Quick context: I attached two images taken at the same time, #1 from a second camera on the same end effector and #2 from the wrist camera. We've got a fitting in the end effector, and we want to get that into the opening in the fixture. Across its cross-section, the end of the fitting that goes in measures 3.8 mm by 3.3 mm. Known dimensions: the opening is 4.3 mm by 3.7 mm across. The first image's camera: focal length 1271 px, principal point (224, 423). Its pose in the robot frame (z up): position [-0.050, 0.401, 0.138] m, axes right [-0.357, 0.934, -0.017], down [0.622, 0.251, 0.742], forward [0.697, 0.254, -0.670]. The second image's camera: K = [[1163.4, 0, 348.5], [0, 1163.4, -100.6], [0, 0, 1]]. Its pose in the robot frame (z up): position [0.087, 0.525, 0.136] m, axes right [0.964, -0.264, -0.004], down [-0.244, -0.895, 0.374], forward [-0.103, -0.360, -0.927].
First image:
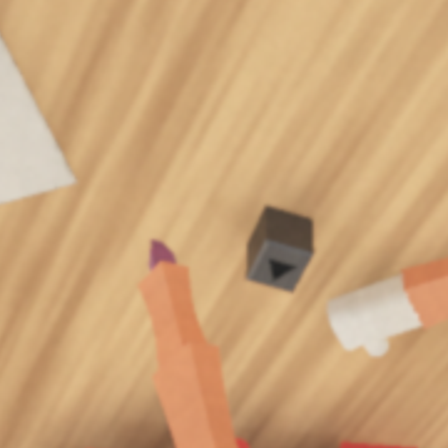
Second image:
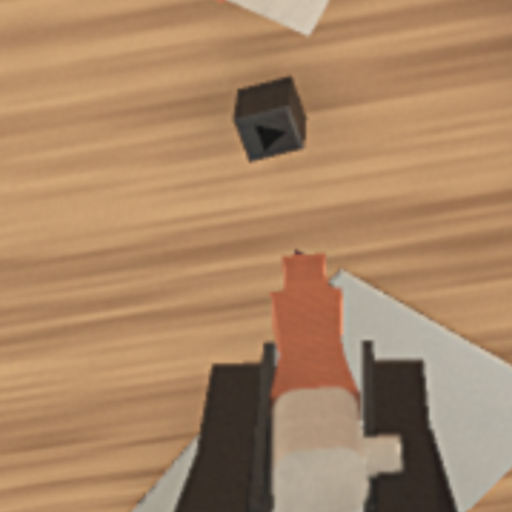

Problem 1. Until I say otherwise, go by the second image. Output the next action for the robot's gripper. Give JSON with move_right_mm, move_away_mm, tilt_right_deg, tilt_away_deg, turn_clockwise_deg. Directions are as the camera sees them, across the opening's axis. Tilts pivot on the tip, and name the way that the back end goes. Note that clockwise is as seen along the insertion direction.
{"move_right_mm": -6.0, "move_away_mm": -16.8, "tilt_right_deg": -2, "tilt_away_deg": 21, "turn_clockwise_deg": -15}
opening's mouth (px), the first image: (279, 269)
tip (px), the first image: (154, 241)
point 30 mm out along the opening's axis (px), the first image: (282, 435)
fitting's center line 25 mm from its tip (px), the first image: (197, 409)
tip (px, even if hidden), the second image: (303, 257)
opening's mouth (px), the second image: (268, 136)
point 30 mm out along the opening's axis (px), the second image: (249, 295)
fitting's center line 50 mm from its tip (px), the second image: (317, 437)
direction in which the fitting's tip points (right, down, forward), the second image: [-0.06, -0.02, 1.00]
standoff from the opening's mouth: 2.6 mm
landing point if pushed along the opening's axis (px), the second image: (304, 244)
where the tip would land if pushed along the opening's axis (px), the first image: (155, 228)
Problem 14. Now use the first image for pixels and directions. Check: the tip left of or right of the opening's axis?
left
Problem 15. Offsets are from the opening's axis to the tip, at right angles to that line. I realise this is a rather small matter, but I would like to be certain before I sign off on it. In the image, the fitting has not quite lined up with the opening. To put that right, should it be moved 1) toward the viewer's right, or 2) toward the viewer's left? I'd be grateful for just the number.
1
